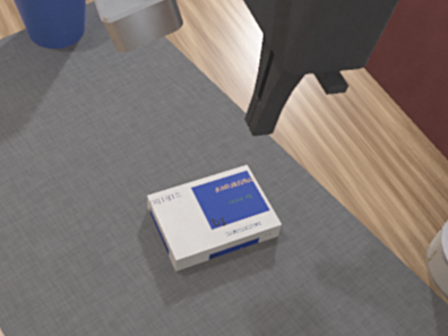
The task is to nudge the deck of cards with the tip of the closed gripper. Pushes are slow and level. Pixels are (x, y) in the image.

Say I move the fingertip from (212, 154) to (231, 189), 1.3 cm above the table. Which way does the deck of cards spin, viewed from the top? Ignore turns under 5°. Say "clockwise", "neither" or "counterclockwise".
clockwise
